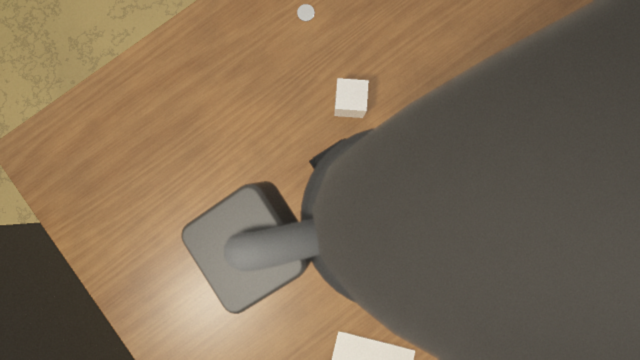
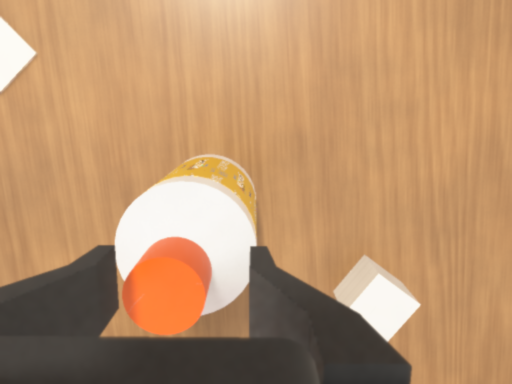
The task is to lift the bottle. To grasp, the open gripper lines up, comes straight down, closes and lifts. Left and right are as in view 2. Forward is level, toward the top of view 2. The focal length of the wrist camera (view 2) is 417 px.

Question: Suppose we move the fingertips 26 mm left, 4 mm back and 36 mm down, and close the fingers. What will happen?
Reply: A finger hits the bottle on the way in.
